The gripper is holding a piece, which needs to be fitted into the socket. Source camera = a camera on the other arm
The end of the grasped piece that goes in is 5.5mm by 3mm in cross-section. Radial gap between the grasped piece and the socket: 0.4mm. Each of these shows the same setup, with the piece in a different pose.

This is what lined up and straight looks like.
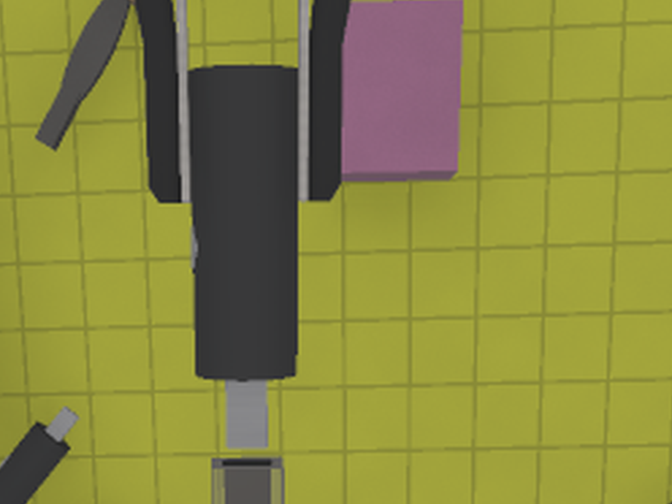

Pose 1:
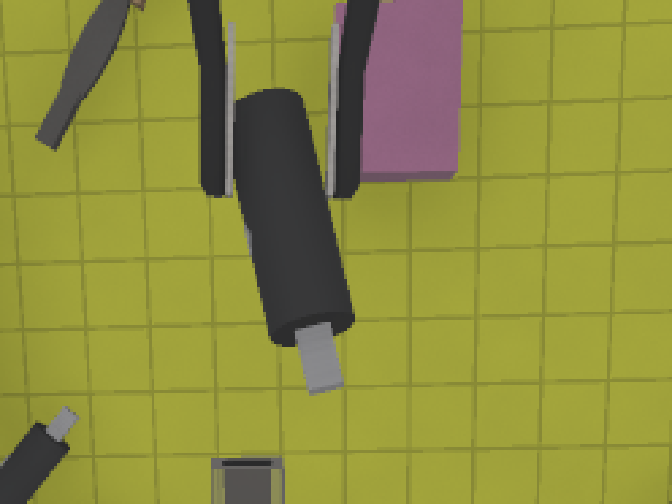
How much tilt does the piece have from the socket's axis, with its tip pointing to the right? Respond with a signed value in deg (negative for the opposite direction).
+12

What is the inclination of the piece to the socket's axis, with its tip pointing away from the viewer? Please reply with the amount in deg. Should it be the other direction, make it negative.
-27

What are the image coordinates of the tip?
(326, 388)

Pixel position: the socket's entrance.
(247, 462)

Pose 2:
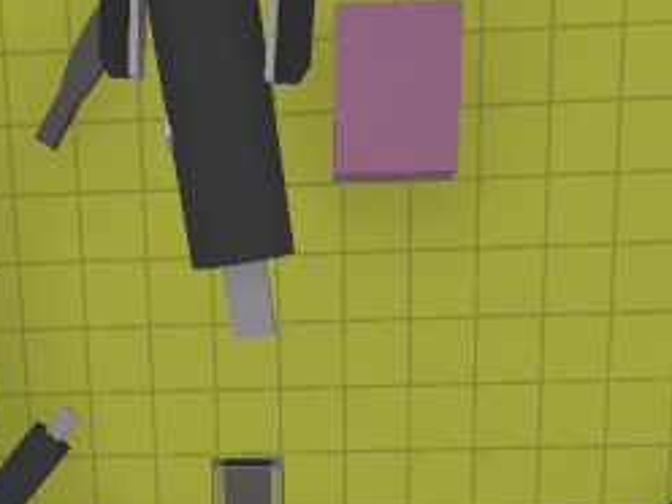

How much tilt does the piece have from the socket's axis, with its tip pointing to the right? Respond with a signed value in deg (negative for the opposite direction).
+9

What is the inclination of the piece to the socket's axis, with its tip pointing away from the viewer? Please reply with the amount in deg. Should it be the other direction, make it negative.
+1

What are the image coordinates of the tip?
(255, 336)

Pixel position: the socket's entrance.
(247, 462)

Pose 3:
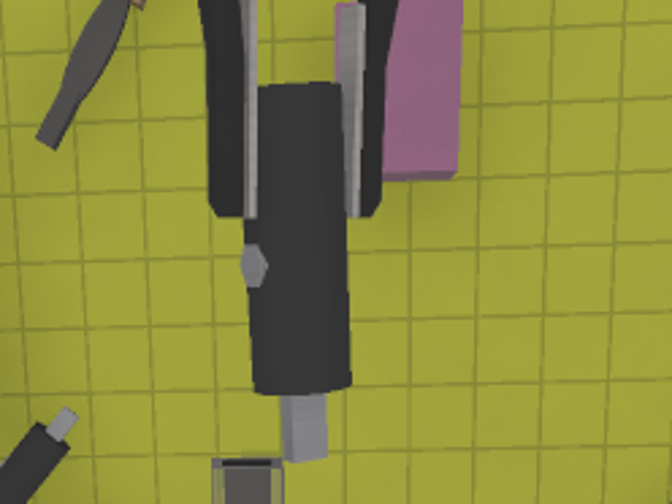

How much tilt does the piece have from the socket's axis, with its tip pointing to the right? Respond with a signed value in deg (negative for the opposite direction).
+3

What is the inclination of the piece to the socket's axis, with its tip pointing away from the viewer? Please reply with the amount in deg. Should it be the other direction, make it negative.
0

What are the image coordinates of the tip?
(306, 458)

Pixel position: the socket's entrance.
(247, 462)

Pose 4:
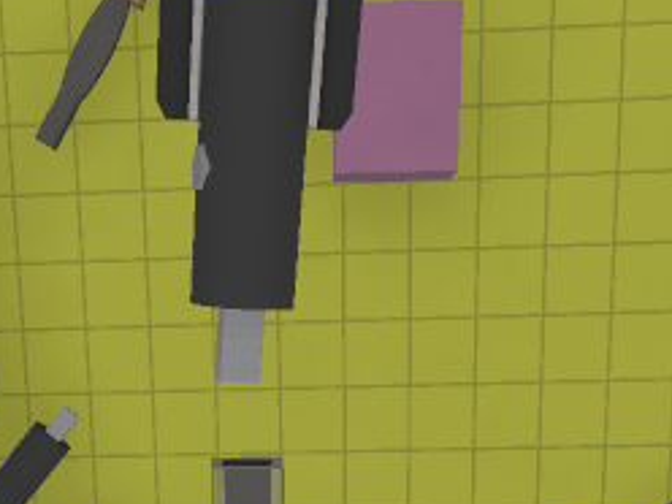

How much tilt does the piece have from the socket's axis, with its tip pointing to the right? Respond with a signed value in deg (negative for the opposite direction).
-4

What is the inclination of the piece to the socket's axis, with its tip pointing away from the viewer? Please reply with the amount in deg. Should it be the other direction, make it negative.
0

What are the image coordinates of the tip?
(237, 380)

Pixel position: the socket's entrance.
(247, 462)

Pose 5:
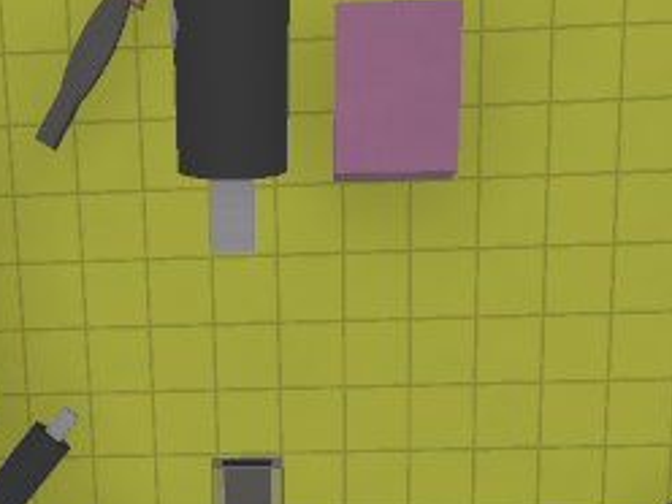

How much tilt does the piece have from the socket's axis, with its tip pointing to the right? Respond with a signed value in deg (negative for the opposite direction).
0

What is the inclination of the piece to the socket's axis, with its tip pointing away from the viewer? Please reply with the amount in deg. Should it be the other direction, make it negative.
+11

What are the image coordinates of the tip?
(233, 250)

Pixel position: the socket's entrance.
(247, 462)

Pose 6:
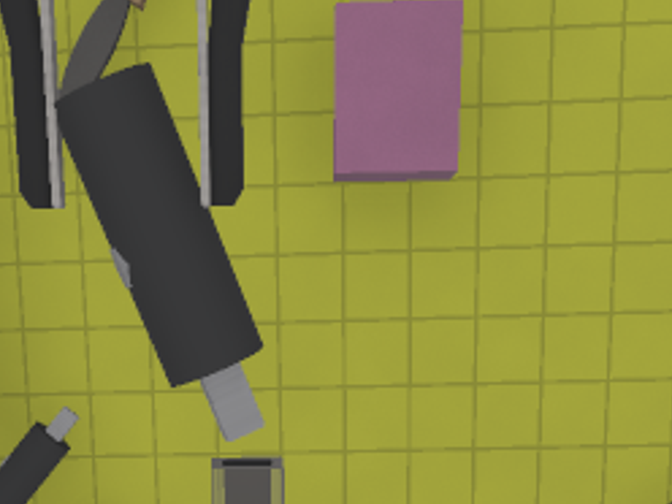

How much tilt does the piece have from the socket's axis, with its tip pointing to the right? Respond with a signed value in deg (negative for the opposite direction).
+22

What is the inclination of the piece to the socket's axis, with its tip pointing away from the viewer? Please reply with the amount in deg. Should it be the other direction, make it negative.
0

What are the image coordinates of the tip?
(244, 433)

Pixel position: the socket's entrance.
(247, 462)

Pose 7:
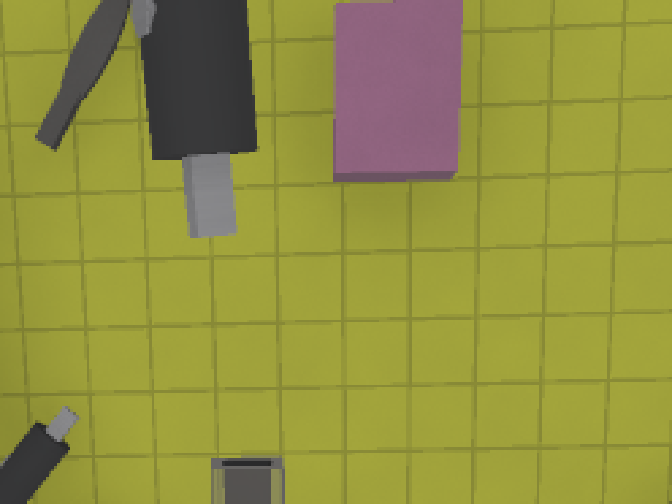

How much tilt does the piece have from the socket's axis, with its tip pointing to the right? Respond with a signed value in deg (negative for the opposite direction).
+4

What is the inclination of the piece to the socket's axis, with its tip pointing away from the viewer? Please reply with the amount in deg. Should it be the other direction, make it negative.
0

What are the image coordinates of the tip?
(213, 236)

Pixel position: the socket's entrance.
(247, 462)
